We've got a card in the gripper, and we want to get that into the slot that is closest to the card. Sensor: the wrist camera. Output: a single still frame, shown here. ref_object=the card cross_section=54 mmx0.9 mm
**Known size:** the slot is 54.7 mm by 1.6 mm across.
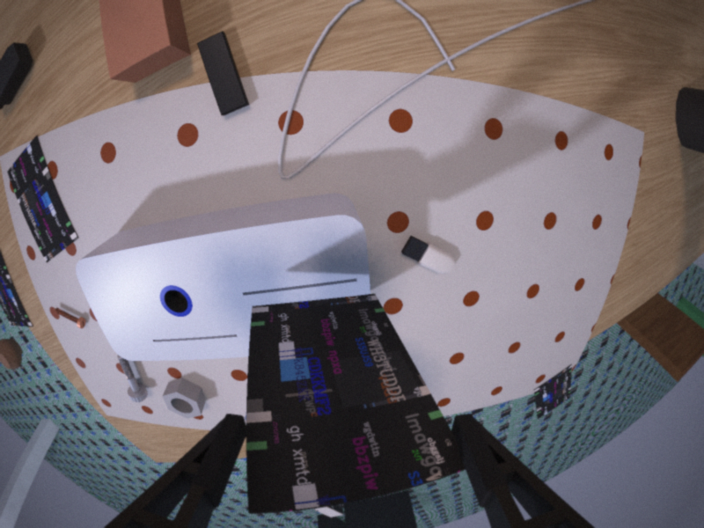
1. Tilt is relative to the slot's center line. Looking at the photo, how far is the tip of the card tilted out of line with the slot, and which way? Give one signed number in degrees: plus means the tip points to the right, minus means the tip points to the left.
-7°

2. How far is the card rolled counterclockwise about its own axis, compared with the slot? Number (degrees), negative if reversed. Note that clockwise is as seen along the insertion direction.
-6

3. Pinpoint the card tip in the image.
(314, 300)

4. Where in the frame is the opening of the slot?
(298, 287)

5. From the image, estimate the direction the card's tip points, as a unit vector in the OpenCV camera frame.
[-0.22, -0.43, 0.88]

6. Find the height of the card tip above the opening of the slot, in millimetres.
11.8

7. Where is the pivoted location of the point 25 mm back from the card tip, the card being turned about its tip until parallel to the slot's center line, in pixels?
(314, 337)

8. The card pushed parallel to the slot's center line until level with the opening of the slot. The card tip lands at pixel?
(314, 286)

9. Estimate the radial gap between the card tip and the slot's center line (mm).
7.4
